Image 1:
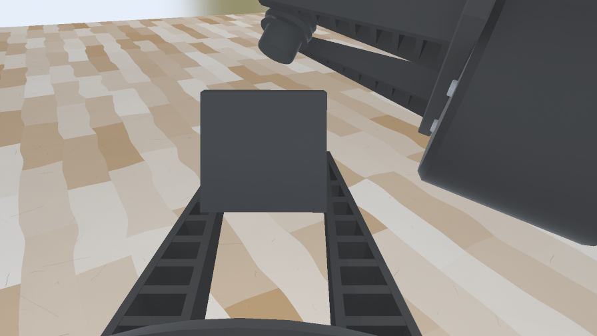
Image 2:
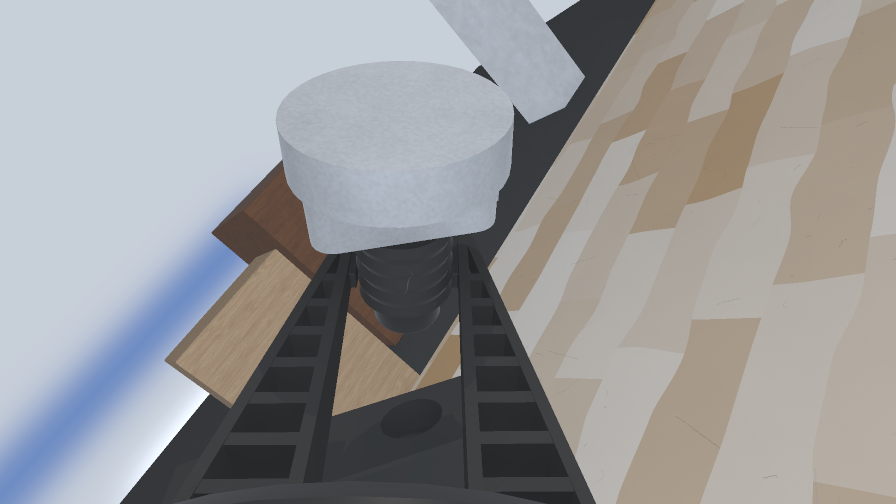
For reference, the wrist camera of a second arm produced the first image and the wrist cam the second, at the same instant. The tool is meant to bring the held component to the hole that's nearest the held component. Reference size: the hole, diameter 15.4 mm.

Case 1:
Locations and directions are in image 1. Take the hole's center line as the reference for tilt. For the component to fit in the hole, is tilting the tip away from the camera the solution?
Yes
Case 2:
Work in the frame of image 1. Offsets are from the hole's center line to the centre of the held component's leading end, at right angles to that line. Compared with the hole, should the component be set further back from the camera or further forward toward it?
Further forward
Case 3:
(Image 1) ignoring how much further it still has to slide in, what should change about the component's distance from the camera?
make it closer
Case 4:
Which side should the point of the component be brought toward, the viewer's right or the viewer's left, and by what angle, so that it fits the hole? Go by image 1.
The viewer's right, 25°
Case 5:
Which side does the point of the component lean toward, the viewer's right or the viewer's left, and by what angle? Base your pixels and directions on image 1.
The viewer's left, 25°
